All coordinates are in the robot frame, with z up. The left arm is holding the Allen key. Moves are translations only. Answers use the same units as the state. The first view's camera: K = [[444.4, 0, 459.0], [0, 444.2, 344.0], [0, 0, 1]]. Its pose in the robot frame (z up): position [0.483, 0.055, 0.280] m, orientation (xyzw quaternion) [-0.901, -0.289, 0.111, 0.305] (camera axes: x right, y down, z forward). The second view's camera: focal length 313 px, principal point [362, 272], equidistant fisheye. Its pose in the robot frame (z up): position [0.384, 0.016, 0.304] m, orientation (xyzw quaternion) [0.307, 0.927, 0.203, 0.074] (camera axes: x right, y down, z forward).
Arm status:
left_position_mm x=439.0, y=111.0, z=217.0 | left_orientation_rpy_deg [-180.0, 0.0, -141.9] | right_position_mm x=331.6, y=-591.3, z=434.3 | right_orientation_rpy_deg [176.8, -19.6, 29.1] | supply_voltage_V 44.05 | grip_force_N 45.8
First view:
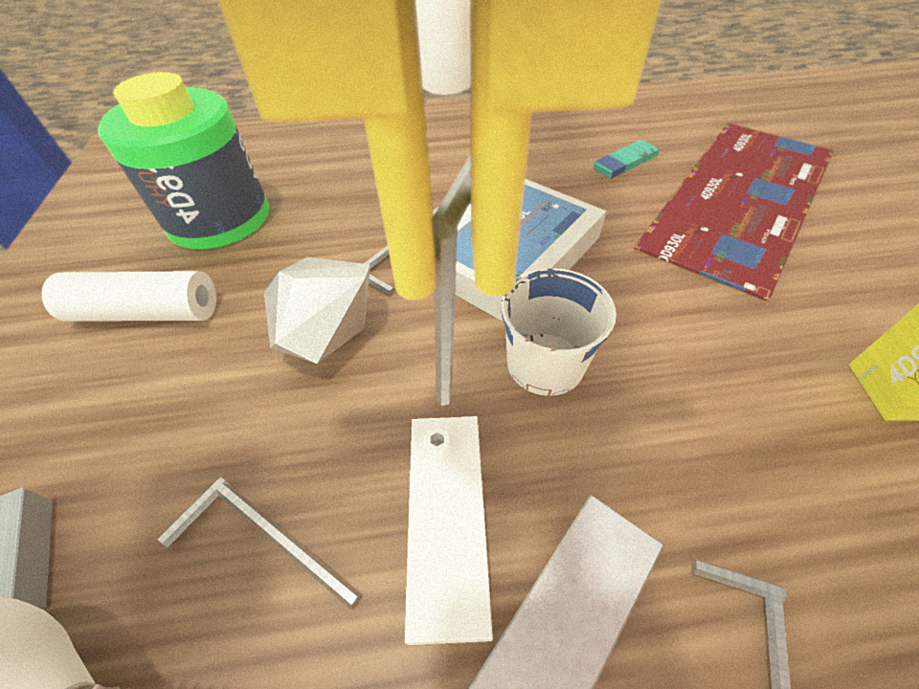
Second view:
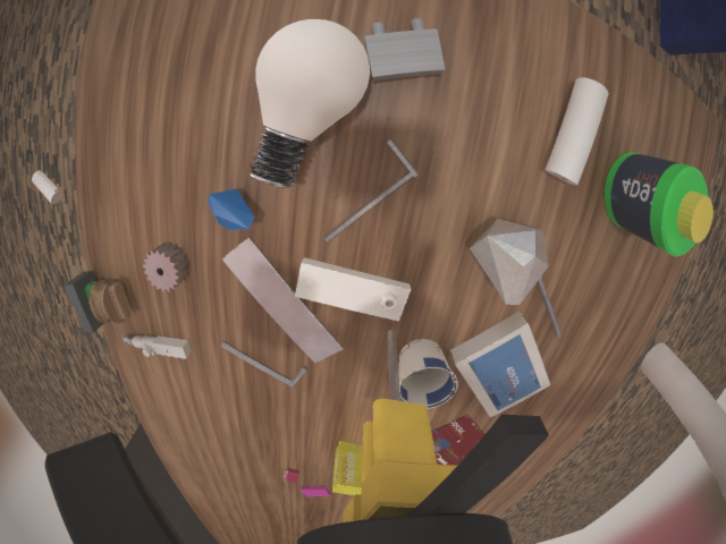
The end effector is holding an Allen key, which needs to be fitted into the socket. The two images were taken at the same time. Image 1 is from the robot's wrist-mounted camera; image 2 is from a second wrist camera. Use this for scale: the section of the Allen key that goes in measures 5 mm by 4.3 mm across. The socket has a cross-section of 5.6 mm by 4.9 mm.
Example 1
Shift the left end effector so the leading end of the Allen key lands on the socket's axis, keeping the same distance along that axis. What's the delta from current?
x=-2.6, y=-2.8, z=0.0

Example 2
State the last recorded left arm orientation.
[-180.0, 0.0, -141.9]
